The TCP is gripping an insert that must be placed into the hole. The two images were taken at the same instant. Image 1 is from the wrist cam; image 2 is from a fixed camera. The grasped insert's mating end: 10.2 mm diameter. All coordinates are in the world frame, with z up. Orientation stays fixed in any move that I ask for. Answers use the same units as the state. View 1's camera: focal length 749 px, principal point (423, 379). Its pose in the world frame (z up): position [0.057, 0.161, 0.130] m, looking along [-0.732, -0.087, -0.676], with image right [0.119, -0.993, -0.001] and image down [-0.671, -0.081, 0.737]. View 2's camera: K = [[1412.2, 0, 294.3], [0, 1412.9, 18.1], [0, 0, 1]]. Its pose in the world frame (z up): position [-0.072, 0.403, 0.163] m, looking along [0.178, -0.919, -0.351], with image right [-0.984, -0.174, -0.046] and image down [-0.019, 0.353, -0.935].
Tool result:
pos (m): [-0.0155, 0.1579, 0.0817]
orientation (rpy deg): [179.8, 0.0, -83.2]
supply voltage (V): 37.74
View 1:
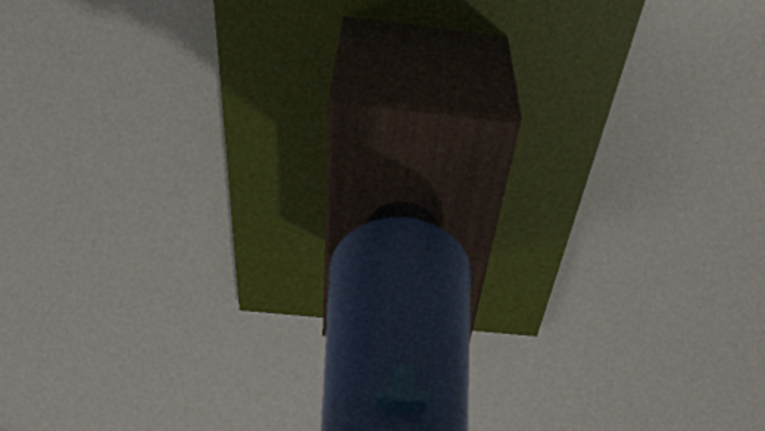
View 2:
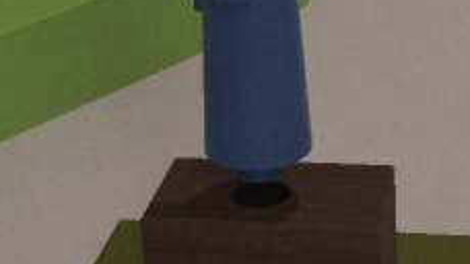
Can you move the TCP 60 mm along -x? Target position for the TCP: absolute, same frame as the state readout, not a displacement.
[-0.0755, 0.1579, 0.0817]
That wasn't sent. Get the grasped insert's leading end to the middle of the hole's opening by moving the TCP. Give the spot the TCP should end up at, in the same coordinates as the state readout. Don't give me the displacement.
[-0.0154, 0.1578, 0.0769]
